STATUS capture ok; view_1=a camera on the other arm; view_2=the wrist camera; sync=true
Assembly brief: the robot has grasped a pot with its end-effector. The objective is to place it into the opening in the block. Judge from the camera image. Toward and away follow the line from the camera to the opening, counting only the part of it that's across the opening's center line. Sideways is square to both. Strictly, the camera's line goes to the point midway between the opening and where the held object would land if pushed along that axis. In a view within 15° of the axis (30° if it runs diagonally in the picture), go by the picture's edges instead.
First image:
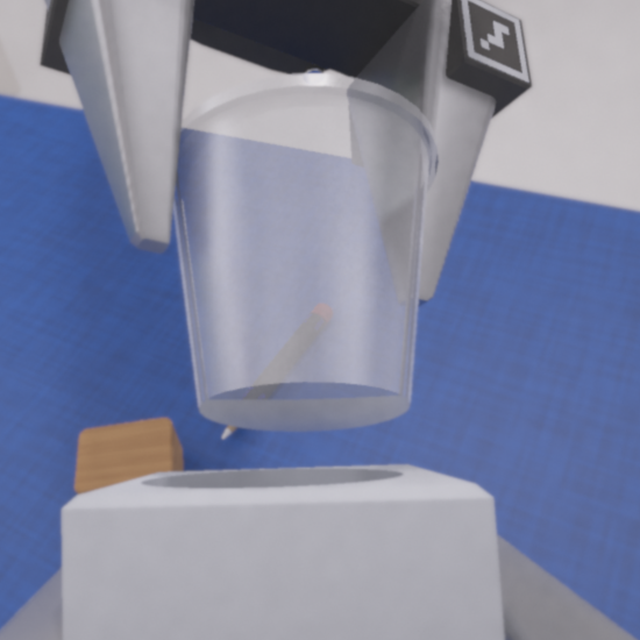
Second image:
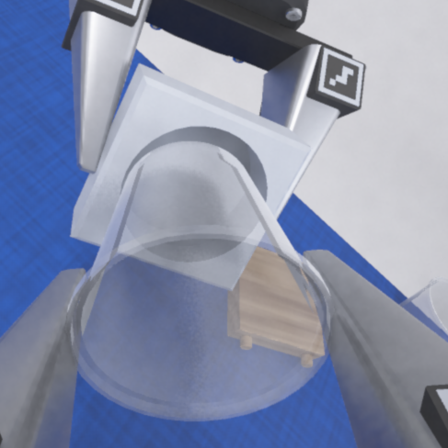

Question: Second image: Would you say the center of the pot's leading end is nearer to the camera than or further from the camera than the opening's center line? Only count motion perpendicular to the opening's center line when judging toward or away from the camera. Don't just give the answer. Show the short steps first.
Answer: The second image: leading end at (187, 197), opening at (194, 197)
The first image: leading end at (302, 410), opening at (270, 476)
Let g be the gap along the axis, d the offset away from the second image's camera, and s the offset to the right in the second image
s ≈ -1.8 mm
In the second image it looks -0.7 mm out along the axis: 0.46 g + 0.89 d + 0.01 s = -0.7
In the first image it looks 9.9 mm out along the axis: 1.0 g + 0.05 d - 0.04 s = 9.9
Solving: g = 10.1 mm, d = -6.0 mm
Answer: nearer
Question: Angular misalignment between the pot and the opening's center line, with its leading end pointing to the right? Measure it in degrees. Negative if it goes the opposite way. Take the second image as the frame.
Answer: 9
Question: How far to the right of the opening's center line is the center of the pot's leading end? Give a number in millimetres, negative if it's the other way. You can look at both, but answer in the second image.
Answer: -1.8
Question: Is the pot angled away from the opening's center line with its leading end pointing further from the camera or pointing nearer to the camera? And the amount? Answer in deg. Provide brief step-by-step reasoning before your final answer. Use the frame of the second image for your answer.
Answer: Leading end at (187, 197)
30 mm back along its center line: (195, 286)
If it were straight, that would be at (212, 264)
The difference has a component of 16.2 px further from the camera
At about 4.36 px/mm, that's 16.2 / 4.36 = 3.7 mm
Its back end leans asin(3.7 / 30) = 7° that way, so its leading end points nearer to the camera
Answer: nearer, 7°
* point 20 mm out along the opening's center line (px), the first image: (265, 351)
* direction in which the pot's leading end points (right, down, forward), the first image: [-0.01, 0.96, -0.29]
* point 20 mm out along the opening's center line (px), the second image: (209, 234)
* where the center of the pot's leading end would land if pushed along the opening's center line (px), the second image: (181, 180)
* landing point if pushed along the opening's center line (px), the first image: (305, 477)
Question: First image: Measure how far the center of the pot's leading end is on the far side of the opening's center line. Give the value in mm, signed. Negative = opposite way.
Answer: -3.1
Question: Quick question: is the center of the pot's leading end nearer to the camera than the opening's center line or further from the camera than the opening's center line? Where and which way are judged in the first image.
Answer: nearer
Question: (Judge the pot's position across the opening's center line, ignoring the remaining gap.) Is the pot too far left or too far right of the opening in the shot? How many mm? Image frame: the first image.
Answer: Right, 5.4 mm
